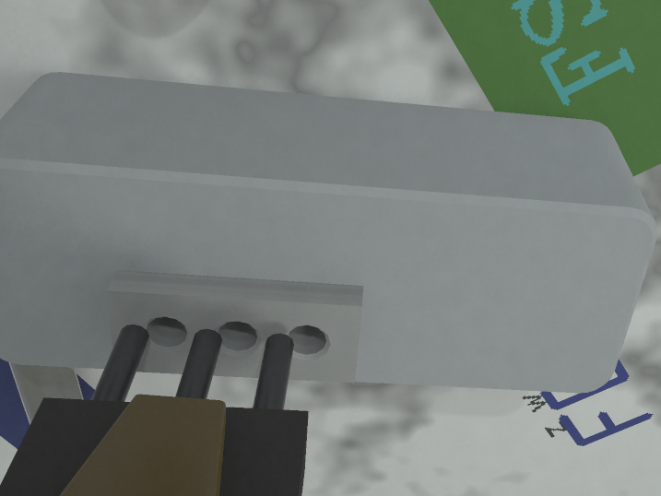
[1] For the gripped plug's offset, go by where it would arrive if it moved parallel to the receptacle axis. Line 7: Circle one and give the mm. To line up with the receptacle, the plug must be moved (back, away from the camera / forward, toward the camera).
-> Back, away from the camera, 1.4 mm
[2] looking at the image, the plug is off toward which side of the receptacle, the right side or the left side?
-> the left side
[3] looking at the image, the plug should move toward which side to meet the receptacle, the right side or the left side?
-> the right side
